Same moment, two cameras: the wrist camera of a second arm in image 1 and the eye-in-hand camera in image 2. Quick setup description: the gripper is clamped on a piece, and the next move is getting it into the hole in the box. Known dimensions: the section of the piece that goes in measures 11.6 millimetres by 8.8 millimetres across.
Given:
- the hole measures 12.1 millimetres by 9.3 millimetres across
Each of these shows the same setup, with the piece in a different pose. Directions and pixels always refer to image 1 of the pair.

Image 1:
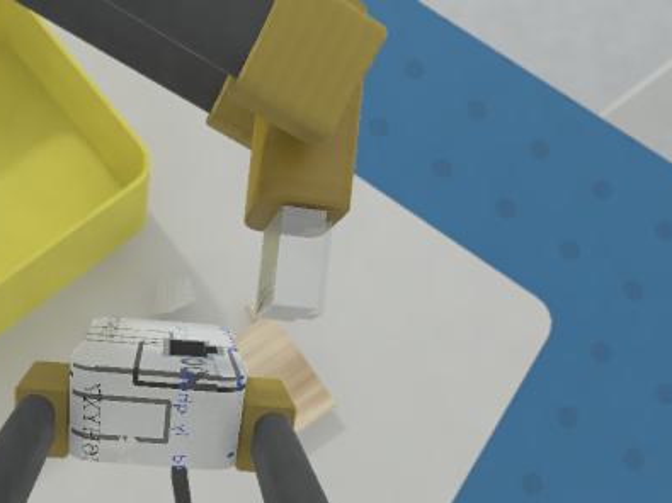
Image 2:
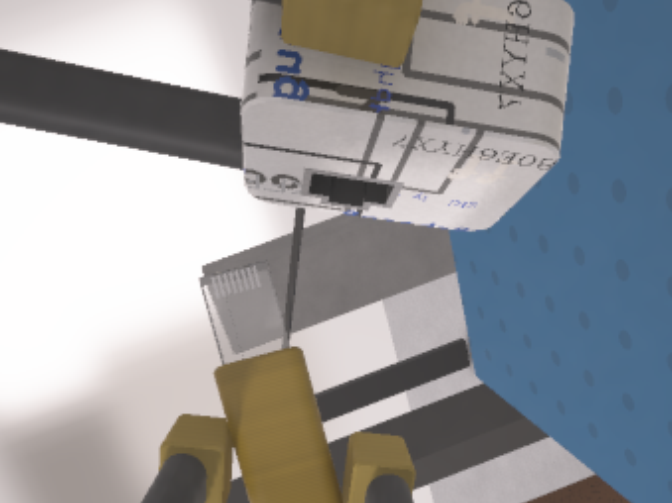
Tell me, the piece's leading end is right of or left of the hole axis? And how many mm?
right, 16 mm
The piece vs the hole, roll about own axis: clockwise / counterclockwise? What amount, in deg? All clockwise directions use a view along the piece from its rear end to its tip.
counterclockwise, 3°
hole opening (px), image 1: (187, 348)
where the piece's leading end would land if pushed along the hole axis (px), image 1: (273, 379)
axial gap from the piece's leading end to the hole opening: 11 mm

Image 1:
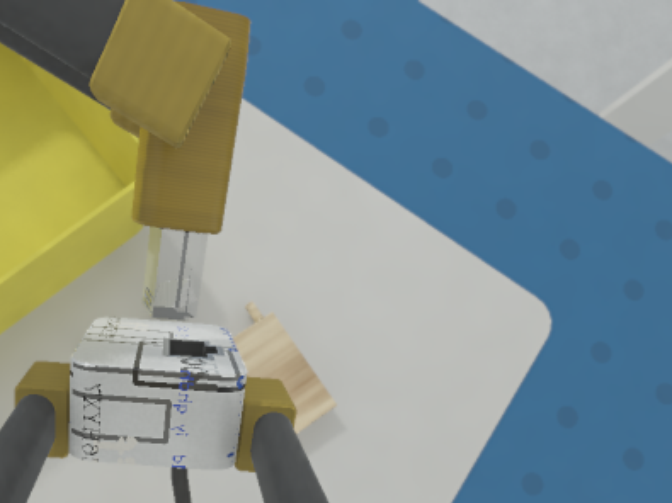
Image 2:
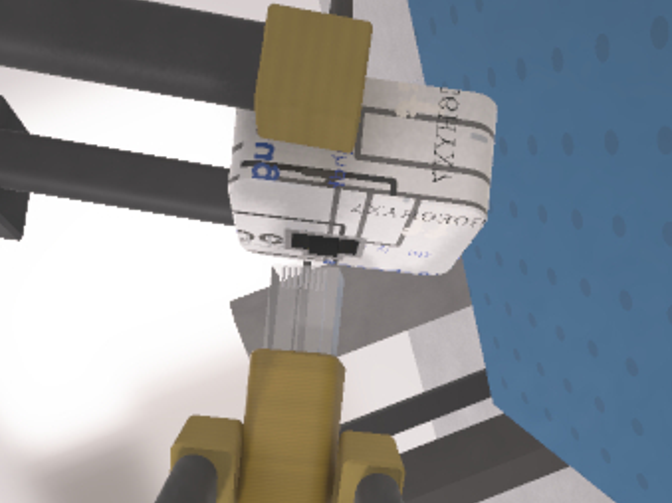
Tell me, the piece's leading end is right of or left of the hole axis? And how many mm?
left, 5 mm
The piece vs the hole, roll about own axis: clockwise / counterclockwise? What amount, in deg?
counterclockwise, 12°
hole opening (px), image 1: (187, 348)
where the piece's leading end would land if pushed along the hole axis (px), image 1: (161, 349)
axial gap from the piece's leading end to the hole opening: 7 mm

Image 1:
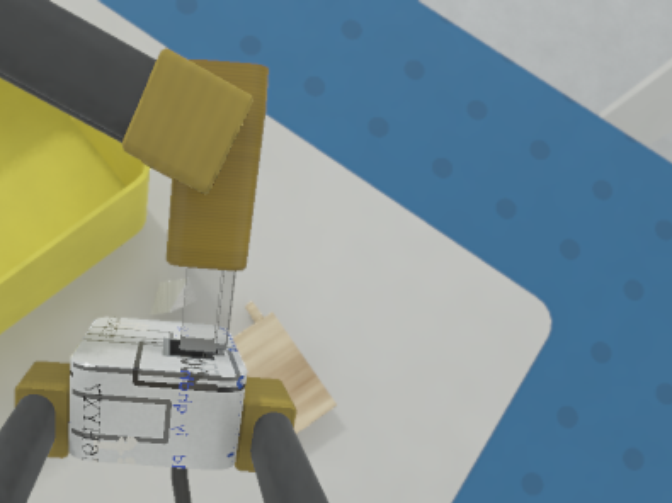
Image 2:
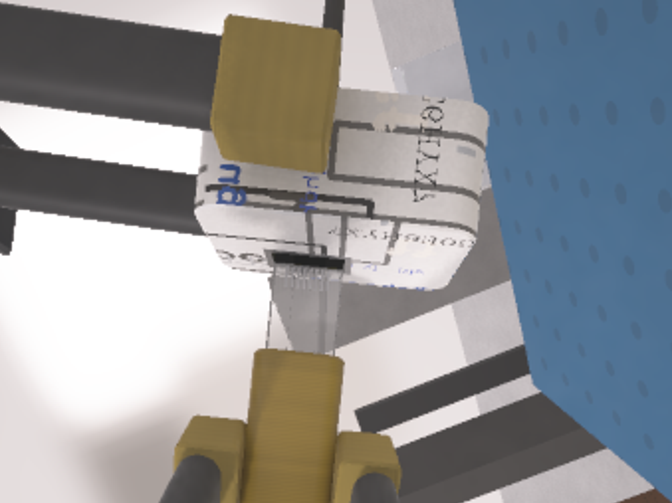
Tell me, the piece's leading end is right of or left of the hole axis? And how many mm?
right, 2 mm
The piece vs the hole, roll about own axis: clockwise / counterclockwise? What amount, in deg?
clockwise, 3°
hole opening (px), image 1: (187, 348)
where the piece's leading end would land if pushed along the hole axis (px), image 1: (197, 349)
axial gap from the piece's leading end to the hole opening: 1 mm
